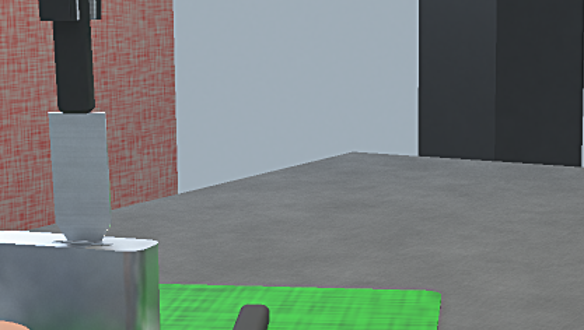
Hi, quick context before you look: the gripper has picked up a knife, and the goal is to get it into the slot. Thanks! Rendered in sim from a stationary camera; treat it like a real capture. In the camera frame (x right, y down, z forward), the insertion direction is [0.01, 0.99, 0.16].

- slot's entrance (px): (82, 243)
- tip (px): (84, 240)
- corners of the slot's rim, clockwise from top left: (53, 242), (56, 240), (112, 244), (108, 245)
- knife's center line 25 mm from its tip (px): (81, 184)
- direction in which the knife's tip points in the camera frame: [0.03, 0.98, 0.20]
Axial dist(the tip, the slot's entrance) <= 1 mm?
yes
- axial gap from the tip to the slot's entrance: 0.2 mm
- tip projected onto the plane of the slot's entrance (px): (84, 241)
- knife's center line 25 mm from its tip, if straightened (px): (82, 183)
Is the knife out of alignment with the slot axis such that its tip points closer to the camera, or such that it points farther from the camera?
farther
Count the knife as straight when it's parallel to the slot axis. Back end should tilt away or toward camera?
away
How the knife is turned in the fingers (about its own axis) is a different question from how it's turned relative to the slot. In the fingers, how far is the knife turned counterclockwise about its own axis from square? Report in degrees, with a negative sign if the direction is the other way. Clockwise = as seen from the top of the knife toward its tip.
9
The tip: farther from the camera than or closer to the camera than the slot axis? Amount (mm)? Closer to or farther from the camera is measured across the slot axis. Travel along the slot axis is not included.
Hard to tell from this view: probably between 4.0 mm closer and 9.0 mm farther. I'd look again from closer, or from another side.
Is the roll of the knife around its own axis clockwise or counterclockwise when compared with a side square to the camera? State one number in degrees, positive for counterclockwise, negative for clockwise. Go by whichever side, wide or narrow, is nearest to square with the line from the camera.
-22
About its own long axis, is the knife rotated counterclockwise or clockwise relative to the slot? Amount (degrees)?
9° counterclockwise
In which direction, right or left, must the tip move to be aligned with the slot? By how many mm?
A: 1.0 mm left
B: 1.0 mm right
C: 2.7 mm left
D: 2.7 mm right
A
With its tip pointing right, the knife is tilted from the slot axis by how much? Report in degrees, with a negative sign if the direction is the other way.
1
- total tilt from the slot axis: 3°
